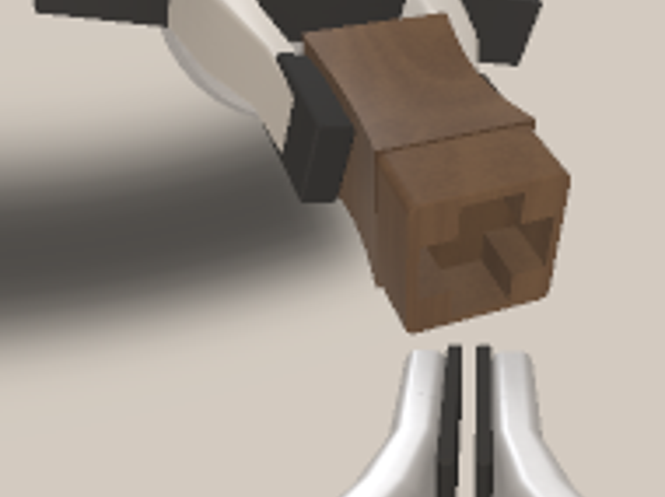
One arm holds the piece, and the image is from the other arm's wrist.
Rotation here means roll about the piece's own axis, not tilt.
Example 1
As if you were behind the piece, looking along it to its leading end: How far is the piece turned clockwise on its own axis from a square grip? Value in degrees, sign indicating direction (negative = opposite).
15
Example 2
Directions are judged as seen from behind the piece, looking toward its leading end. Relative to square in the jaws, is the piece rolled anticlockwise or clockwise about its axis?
clockwise
